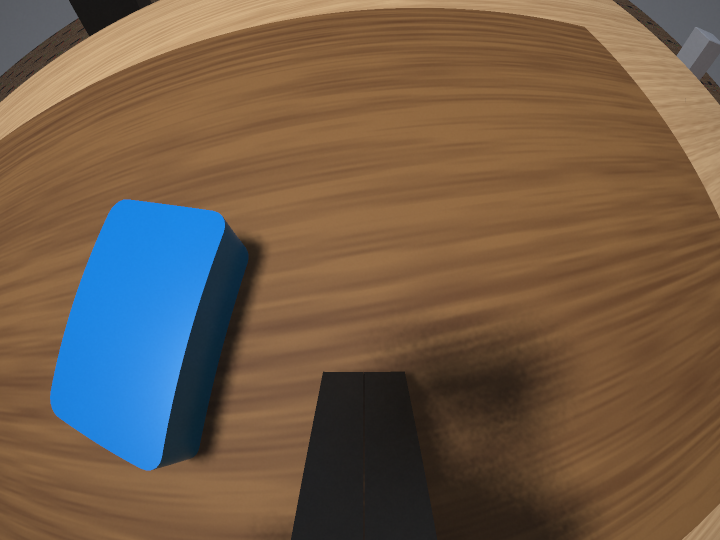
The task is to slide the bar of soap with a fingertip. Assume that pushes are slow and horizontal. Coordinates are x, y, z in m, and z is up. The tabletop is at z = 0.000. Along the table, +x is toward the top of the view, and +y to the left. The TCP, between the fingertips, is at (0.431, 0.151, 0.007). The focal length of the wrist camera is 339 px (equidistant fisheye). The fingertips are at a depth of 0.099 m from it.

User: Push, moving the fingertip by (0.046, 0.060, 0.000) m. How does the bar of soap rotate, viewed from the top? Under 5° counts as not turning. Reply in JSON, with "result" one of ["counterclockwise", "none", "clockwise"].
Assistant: {"result": "counterclockwise"}

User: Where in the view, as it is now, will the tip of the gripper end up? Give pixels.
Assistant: (202, 252)
